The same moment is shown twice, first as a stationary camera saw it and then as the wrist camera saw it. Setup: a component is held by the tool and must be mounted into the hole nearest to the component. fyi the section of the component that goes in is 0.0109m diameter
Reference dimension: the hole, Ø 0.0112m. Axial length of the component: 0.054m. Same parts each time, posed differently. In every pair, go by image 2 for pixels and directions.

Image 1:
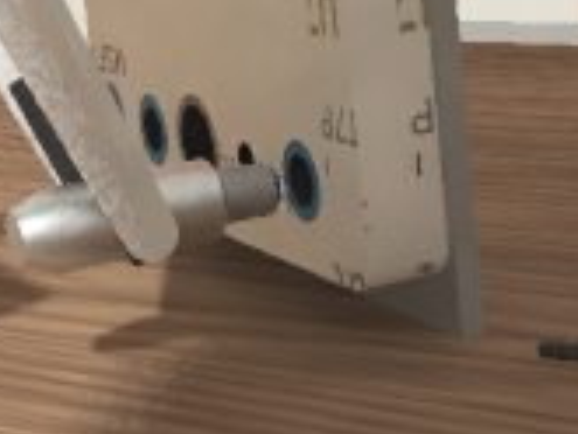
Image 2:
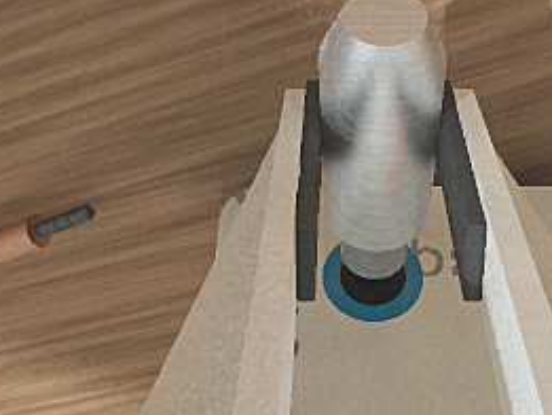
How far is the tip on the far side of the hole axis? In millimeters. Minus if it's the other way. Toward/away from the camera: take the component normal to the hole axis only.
0.0
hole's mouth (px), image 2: [372, 276]
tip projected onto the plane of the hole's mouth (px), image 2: [372, 276]

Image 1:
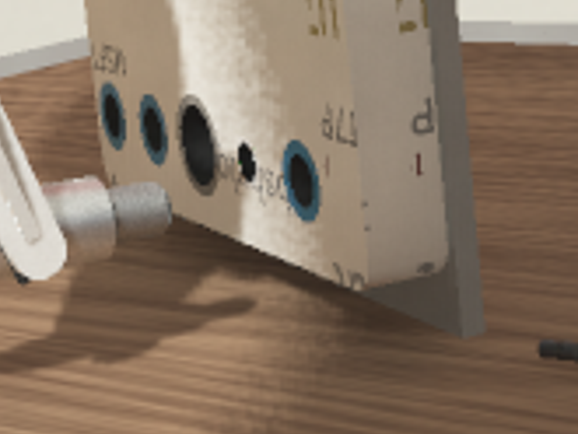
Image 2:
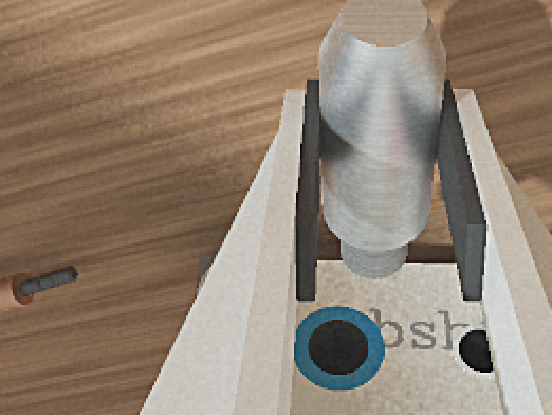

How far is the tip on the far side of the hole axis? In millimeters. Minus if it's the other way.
1.1
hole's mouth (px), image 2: [338, 346]
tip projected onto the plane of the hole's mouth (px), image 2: [361, 344]
